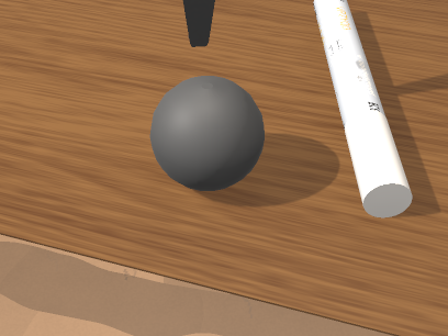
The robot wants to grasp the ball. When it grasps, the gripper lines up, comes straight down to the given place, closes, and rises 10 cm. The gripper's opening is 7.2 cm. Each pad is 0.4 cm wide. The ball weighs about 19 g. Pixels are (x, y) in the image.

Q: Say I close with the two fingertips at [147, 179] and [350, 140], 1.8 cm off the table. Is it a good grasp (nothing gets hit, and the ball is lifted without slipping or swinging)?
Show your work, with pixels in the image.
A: Way in: clear.
The fingers overlap it by 1.7 cm from their tips.
They only catch its edge, so the first finger pushes it aside.
Answer: No.
